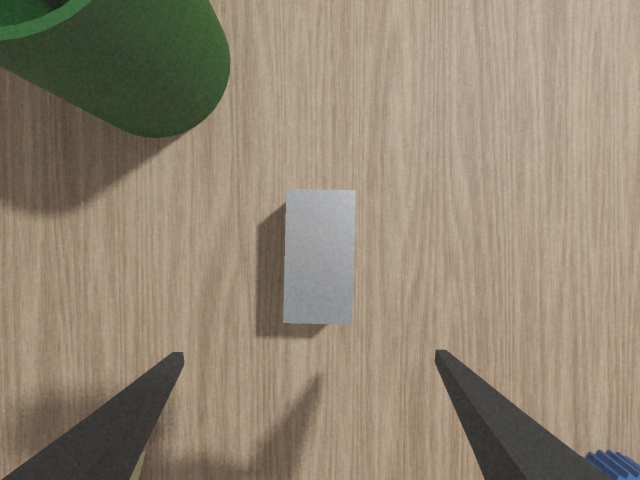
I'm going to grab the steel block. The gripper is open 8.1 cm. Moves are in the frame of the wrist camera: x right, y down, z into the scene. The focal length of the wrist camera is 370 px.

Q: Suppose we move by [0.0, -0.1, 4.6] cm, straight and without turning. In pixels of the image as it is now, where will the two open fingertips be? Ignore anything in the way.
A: [221, 322] and [402, 321]

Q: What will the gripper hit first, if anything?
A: Nothing

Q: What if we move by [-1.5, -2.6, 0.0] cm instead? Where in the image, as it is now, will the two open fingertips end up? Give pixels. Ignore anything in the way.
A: [137, 275] and [388, 273]

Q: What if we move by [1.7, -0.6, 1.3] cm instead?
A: [244, 329] and [471, 327]

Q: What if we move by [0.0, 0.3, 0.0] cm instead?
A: [183, 367] and [435, 365]

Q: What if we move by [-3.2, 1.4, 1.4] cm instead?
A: [110, 385] and [334, 383]

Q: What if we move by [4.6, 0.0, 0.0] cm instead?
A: [325, 357] and [576, 355]

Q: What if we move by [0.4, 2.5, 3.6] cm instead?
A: [224, 389] and [417, 388]

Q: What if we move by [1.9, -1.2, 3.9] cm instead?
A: [262, 299] and [451, 297]

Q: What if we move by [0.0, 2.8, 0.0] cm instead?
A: [183, 443] and [435, 440]
